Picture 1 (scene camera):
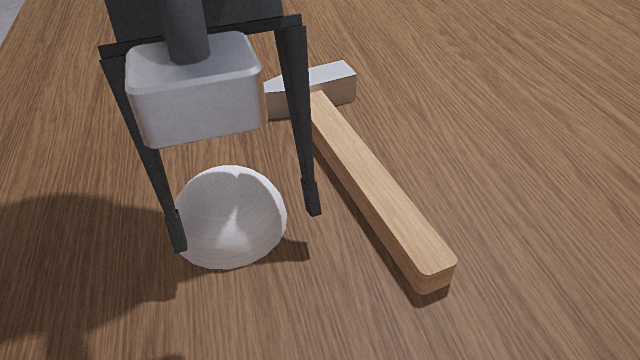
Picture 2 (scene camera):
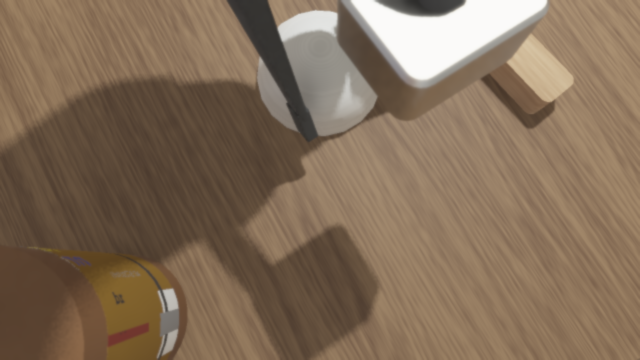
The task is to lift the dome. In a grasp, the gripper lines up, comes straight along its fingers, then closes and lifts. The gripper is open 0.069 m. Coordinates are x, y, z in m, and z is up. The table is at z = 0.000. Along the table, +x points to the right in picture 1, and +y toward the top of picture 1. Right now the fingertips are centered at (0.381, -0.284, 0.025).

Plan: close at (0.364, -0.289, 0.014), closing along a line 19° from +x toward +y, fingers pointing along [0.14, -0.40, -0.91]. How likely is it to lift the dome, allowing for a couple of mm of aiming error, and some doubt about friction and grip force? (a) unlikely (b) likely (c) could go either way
a
